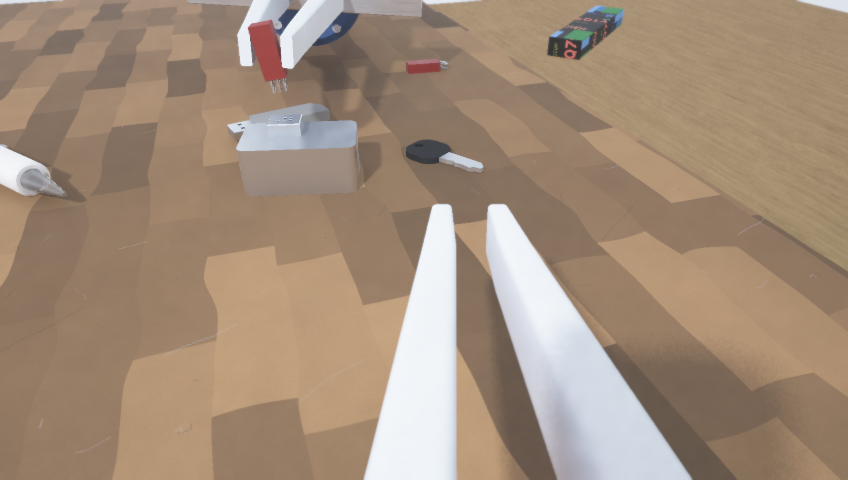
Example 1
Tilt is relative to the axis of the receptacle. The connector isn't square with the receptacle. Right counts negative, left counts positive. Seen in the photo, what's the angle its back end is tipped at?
9°
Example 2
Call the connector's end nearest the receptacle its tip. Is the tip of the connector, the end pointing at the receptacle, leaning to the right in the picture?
Yes
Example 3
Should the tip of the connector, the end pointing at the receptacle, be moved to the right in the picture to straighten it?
No
